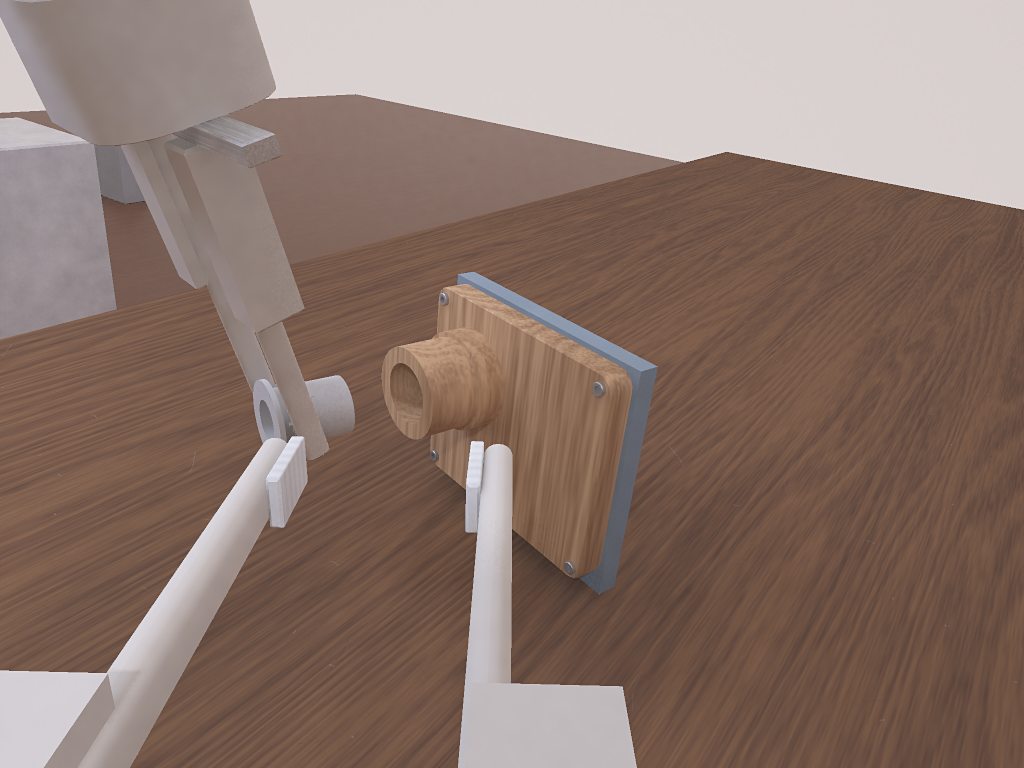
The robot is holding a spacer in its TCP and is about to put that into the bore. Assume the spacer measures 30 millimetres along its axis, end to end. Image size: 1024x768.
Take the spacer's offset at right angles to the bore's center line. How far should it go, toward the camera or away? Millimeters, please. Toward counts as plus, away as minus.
+5.6 mm
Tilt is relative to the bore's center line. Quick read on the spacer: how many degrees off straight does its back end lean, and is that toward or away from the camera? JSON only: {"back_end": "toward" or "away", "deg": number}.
{"back_end": "away", "deg": 5}
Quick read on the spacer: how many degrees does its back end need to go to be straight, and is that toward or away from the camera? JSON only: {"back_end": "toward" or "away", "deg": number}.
{"back_end": "toward", "deg": 5}
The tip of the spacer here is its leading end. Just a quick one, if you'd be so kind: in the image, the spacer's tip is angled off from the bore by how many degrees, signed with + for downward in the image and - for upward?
+2°
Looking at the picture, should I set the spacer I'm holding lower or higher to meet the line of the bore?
lower
